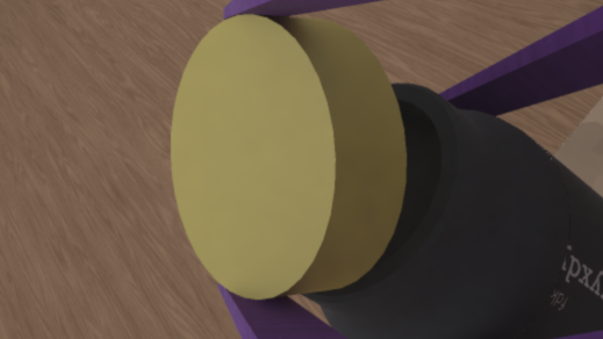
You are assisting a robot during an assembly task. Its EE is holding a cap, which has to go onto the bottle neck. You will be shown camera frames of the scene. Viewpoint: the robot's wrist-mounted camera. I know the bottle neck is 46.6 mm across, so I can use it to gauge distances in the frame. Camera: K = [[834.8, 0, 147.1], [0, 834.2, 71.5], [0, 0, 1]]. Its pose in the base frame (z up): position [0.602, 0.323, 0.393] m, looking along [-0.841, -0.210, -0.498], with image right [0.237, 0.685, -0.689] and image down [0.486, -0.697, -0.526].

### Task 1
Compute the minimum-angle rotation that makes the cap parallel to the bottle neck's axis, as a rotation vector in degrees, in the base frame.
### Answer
[-25, -14, -3]
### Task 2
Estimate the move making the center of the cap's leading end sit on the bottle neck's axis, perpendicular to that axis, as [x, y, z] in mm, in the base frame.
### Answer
[0.2, 0.1, 0.0]
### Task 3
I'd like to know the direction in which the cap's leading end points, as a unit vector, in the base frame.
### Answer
[-0.18, 0.49, -0.85]
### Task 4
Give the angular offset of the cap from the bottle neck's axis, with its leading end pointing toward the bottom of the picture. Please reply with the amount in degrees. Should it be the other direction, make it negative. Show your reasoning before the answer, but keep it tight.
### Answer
Leading end at (307, 152)
10 mm back along its center line: (263, 154)
If it were straight, that would be at (270, 126)
The difference has a component of 26.0 px toward the bottom of the picture
At about 5.54 px/mm, that's 26.0 / 5.54 = 4.7 mm
Its tail end leans asin(4.7 / 10) = 28° that way, so its leading end points toward the top of the picture
Answer: -28
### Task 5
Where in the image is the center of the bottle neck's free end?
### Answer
(355, 185)
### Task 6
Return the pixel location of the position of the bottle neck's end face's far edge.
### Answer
(297, 145)
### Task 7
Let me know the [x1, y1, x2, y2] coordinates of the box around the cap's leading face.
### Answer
[231, 18, 407, 289]
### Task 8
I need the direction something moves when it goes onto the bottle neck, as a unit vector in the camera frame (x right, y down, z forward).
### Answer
[0.75, 0.50, 0.42]
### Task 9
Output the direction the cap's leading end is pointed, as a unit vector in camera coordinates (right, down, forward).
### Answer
[0.88, 0.02, 0.48]
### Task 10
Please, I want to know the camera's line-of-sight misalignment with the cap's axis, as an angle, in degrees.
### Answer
51 degrees
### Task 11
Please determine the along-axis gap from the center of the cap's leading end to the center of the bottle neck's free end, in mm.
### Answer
13.5 mm
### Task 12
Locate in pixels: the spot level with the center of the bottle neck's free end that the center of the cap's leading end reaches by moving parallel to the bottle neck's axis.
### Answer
(354, 184)
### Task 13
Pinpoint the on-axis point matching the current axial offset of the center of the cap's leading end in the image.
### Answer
(308, 152)
